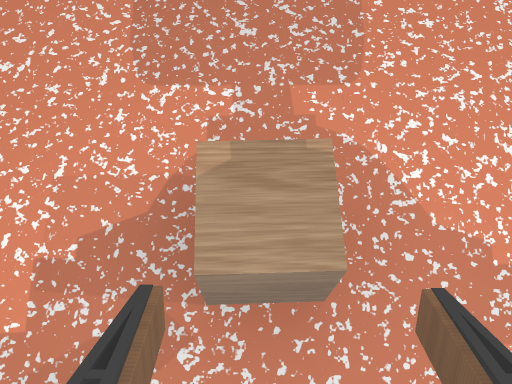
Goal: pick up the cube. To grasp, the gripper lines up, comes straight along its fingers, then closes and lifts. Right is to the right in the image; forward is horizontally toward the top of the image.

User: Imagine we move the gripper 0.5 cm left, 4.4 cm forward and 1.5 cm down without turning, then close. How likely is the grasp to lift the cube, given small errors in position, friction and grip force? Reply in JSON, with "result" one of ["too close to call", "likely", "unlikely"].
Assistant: {"result": "likely"}
